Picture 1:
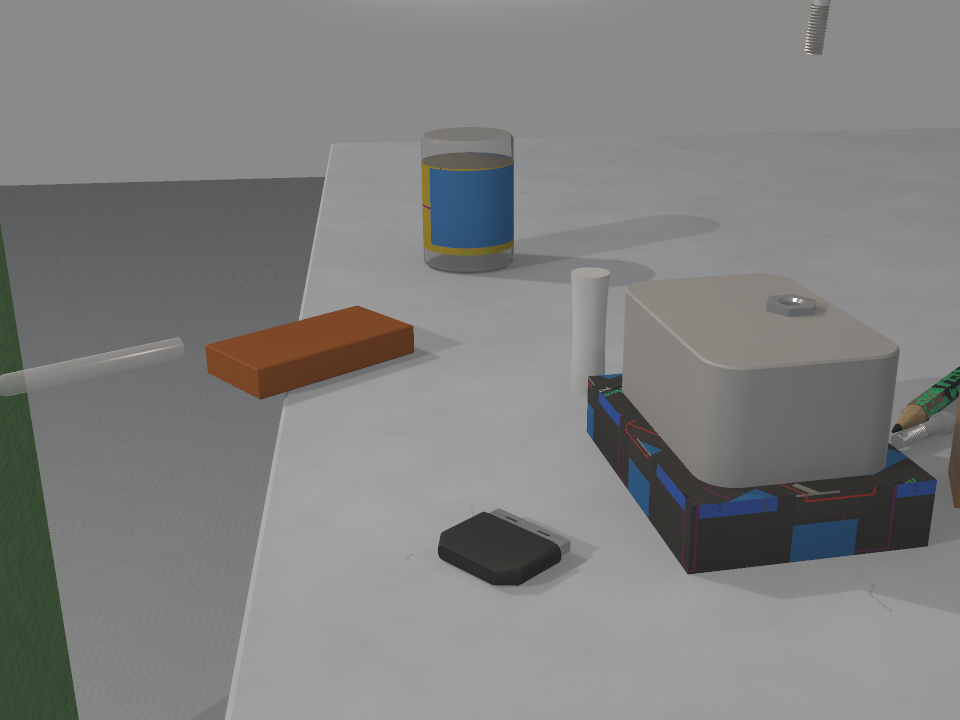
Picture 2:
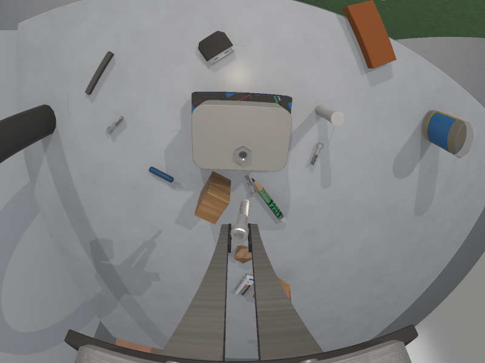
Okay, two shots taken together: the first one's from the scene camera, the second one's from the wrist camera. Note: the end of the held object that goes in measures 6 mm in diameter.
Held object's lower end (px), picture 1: [813, 53]
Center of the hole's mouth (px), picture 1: [791, 301]
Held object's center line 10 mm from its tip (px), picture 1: [818, 21]
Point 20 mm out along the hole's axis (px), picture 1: [796, 245]
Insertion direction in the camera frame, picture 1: [0.01, 0.94, 0.34]
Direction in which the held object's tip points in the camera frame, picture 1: [-0.01, 0.88, 0.47]
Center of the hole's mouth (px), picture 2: [242, 155]
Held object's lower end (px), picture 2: [245, 203]
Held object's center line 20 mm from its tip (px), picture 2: [241, 222]
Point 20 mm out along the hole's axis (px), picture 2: [243, 163]
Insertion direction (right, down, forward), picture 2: [-0.02, -0.47, 0.88]
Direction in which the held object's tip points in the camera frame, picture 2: [0.12, -0.45, 0.88]
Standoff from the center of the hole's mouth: 83.1 mm
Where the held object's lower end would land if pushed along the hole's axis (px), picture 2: [242, 155]
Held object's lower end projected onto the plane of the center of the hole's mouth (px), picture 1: [791, 301]
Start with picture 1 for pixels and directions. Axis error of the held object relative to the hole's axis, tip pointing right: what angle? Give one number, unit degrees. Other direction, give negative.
-3.5
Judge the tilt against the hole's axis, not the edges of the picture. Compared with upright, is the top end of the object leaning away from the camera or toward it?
toward
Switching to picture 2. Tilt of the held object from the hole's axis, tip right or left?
Right
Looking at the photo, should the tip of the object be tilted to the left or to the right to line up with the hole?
To the left.
